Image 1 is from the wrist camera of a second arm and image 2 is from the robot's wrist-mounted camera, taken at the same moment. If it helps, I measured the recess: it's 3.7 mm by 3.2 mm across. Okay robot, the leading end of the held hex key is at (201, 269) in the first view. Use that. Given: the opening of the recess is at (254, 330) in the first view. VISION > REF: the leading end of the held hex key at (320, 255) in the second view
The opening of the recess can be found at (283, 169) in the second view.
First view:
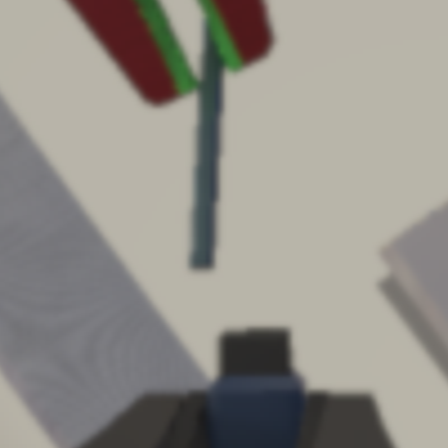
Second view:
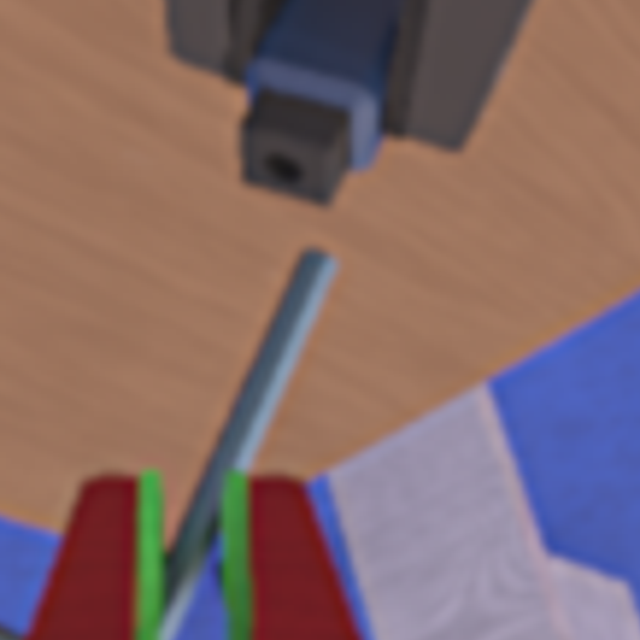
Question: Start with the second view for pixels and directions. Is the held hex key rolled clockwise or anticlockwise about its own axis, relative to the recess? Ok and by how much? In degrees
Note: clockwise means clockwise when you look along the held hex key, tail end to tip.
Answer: Unclear from this view: somewhere between 16° clockwise and 42° anticlockwise. I'd look again from closer, or from another side.
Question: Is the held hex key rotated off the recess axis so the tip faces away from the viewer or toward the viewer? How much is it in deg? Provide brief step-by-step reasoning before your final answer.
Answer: If it were straight, the held hex key would be seen about 54° from end-on
It's seen about 71° from end-on
Its tail end leans 71 - 54 = 17° away from the viewer, so its tip points toward the viewer
=> toward, 17°
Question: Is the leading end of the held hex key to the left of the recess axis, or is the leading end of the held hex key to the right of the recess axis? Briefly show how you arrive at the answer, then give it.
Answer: Tip at (320, 255), recess at (283, 169)
Gap along the axis ≈ 6.9 mm
Pushed straight in, it lands at (351, 190)
Its miss has a component of 70.1 px to the right
Scale that way ≈ 12.76 px/mm
Offset = 70.1 / 12.76 = 5.5 mm
=> right
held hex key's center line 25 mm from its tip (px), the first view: (213, 57)
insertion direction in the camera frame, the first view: [0.02, 0.99, 0.15]
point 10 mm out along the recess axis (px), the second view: (235, 262)
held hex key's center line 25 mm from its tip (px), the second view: (187, 555)
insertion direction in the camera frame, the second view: [0.39, -0.73, 0.56]
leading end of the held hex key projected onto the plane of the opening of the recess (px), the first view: (204, 332)
